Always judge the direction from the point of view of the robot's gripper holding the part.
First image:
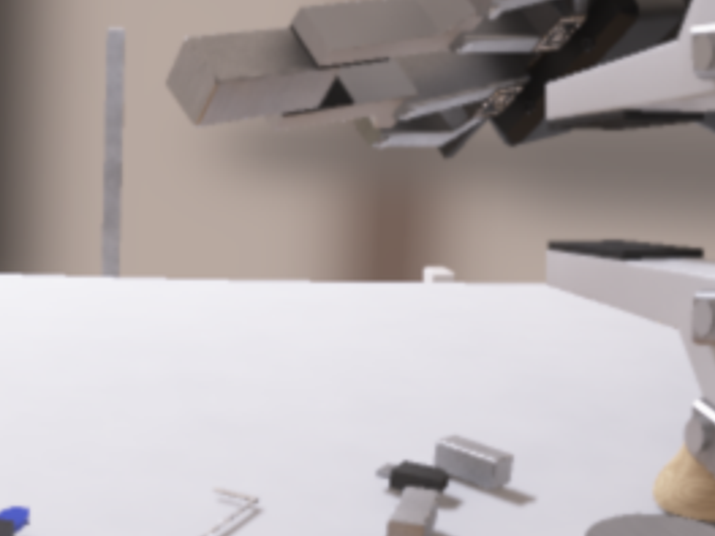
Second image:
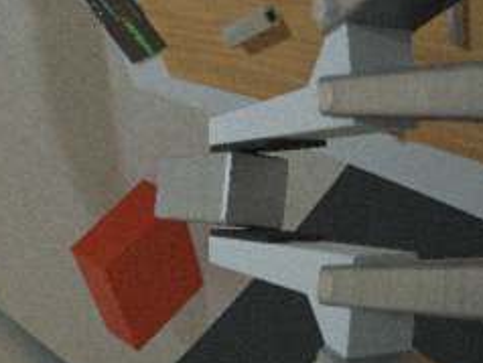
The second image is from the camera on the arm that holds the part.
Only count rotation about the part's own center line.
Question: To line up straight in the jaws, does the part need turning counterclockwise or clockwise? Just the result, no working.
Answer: Counterclockwise
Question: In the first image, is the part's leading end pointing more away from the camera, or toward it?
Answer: Toward
